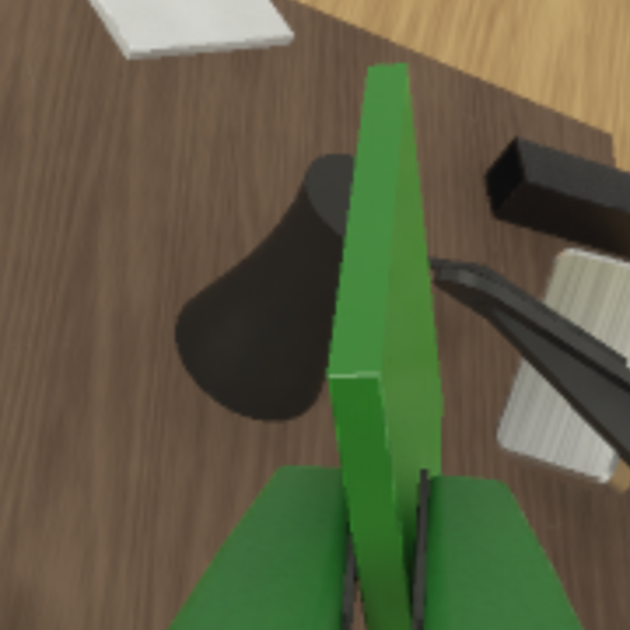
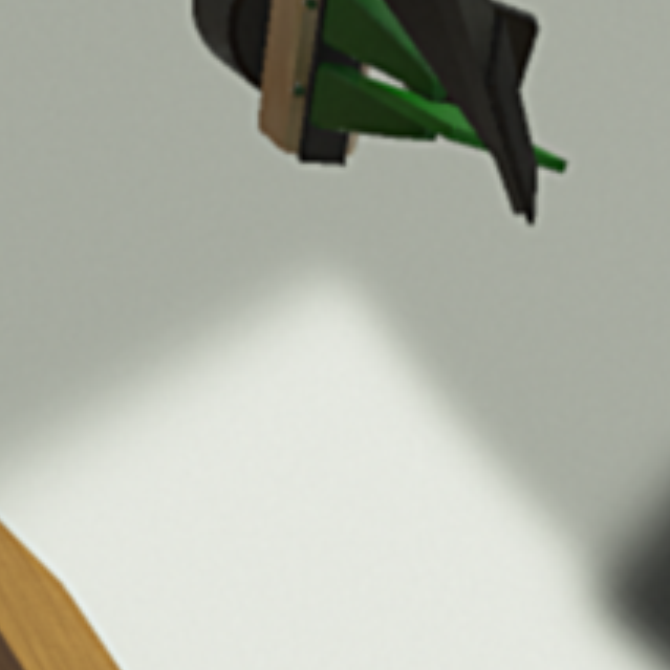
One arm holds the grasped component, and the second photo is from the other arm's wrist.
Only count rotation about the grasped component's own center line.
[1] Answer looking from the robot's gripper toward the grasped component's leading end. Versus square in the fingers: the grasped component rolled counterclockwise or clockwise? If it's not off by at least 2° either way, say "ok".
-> counterclockwise

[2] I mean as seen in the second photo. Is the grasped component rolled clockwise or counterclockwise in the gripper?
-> clockwise

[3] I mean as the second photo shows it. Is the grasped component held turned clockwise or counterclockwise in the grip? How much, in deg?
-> 9° clockwise

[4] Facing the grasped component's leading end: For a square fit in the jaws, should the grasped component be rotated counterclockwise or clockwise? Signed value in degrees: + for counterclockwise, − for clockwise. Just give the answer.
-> 9
